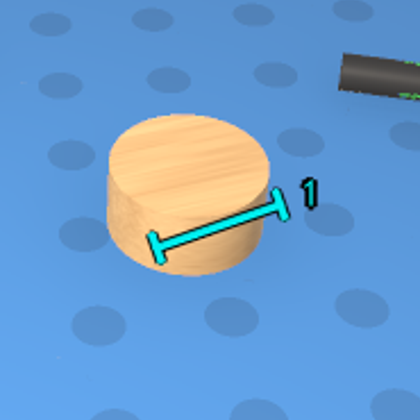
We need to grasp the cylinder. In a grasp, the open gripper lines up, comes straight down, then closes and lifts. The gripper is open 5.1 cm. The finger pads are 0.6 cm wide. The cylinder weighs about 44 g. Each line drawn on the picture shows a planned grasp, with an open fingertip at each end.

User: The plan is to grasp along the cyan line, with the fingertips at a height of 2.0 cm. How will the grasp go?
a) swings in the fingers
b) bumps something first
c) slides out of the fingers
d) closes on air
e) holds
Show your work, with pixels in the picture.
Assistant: Open fingertips: [156, 247] and [280, 204]
Way in: clear.
The fingers overlap it by 0.8 cm from their tips.
They meet a corner or a slope.
That's too steep for friction to hold.
Answer: c
